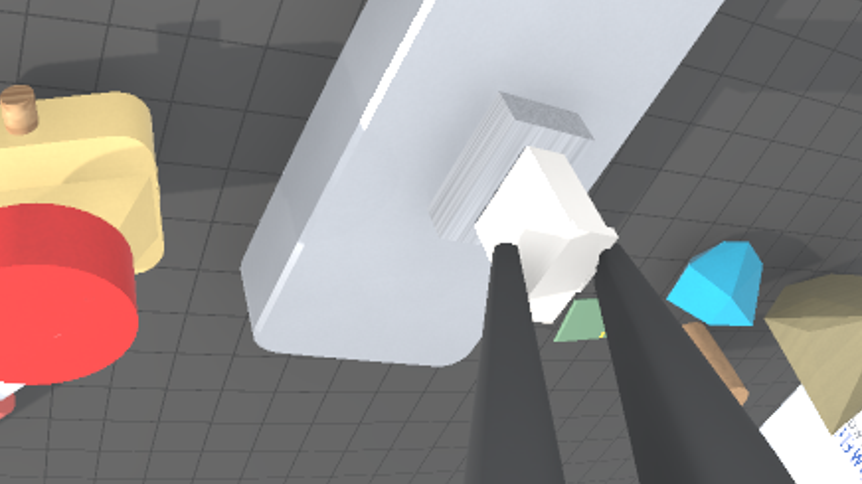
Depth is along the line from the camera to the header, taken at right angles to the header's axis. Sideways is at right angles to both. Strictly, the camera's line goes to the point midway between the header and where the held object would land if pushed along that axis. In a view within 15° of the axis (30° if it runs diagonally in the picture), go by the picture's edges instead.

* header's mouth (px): (516, 190)
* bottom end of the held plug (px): (518, 189)
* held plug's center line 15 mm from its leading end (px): (551, 253)
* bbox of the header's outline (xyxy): [473, 147, 560, 229]
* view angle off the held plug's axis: 48.0°
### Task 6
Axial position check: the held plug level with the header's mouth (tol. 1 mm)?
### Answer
no
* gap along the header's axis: 10.2 mm
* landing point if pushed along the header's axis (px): (498, 150)
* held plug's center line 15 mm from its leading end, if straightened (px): (550, 253)
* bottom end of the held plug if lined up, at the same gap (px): (536, 228)
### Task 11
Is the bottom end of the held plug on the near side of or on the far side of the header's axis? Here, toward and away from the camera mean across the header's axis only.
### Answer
near side
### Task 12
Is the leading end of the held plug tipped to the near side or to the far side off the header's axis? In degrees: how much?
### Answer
0.1° to the far side
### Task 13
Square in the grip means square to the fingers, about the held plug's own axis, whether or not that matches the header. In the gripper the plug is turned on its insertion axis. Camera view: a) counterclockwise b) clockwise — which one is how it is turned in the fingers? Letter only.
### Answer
b
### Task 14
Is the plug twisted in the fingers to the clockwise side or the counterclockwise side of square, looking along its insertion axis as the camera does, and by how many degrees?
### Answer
the clockwise side, 28.1 degrees
